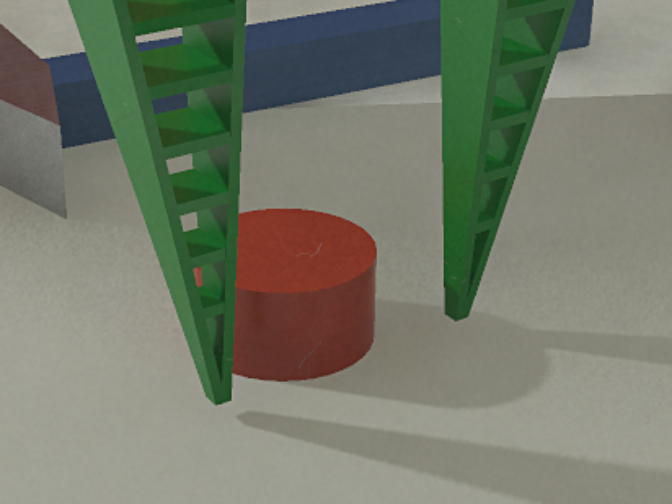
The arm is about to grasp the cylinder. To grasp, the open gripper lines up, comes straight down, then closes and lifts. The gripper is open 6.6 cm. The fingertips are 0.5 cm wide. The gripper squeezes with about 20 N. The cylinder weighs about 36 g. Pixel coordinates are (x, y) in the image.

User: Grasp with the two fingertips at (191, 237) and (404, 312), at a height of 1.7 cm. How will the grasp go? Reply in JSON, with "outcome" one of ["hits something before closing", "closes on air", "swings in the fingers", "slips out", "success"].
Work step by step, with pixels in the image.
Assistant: Way in: clear.
The fingers overlap it by 0.7 cm from their tips.
Width at the pads: 4.5 cm
Once gripped, the pads press on it head-on.
Weight: about 36 g
Center of mass: (283, 291), 0.2 cm horizontally from the middle of where it's gripped
The pads can hold that.
Answer: {"outcome": "success"}
